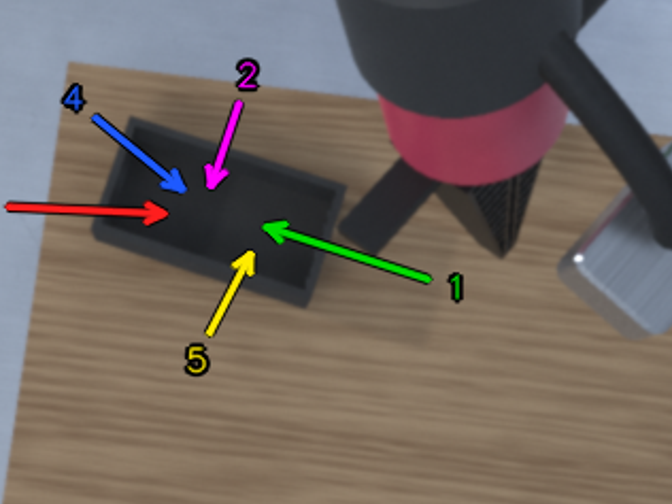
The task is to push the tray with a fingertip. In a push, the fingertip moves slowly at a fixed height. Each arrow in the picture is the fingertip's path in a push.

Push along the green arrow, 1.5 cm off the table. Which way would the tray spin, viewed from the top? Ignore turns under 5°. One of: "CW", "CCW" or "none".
none
